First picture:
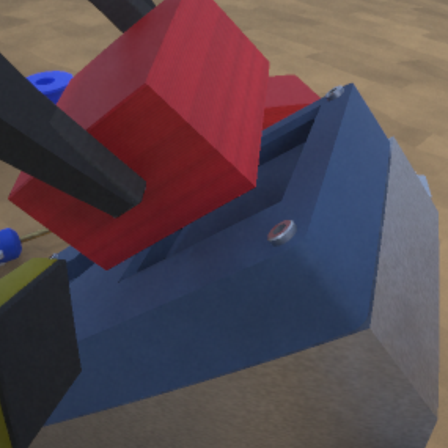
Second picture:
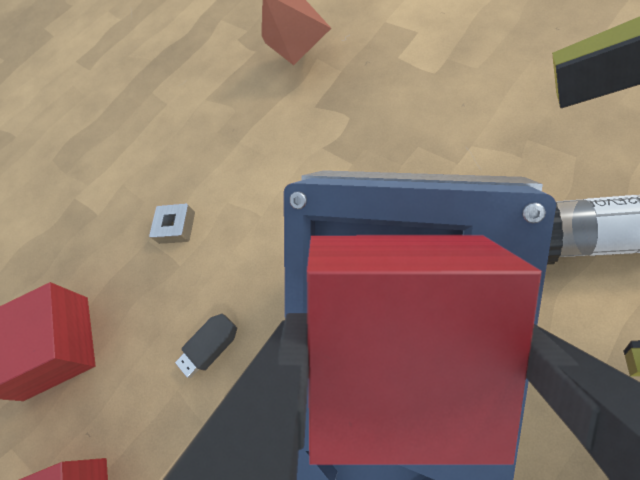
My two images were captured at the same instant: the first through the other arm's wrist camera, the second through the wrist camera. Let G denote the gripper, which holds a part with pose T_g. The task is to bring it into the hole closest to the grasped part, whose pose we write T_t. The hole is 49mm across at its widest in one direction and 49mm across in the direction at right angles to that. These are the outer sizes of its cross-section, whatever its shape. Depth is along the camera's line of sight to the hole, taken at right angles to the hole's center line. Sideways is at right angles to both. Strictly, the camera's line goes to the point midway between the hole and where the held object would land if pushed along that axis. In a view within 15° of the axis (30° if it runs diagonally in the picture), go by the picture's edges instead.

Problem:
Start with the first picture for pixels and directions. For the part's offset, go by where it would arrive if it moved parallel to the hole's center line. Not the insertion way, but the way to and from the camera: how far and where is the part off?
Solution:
5.1 mm too close to the camera
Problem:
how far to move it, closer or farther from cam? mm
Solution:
farther, 5.1 mm
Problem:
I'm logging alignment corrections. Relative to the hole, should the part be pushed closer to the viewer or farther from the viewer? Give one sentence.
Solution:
It should be pushed farther from the viewer.
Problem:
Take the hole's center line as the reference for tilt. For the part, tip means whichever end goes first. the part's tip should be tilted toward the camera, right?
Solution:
yes
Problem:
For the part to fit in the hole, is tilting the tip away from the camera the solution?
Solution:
No
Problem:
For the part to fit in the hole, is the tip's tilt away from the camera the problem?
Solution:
Yes
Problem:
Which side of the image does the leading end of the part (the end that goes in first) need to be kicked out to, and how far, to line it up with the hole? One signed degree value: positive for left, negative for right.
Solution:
9°
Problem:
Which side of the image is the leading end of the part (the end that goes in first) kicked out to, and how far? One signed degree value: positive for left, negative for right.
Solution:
-9°
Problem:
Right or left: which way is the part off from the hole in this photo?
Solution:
It's off to the left.
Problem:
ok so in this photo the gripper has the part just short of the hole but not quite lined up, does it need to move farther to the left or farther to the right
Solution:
farther to the right
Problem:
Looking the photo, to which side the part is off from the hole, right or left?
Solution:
Left
